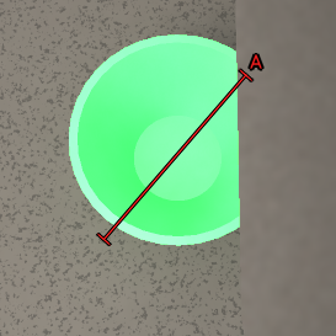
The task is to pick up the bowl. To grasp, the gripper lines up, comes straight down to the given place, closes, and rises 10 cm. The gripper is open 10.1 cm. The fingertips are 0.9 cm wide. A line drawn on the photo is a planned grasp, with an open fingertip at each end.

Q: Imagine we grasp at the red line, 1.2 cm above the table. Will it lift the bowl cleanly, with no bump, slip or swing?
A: Yes
